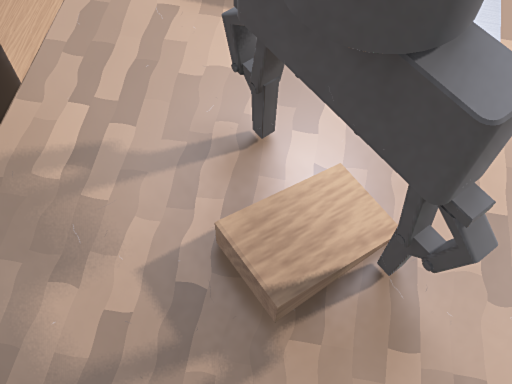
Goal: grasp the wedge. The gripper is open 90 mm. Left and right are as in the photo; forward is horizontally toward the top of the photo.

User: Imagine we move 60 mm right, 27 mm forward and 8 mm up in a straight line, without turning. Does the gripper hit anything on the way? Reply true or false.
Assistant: false
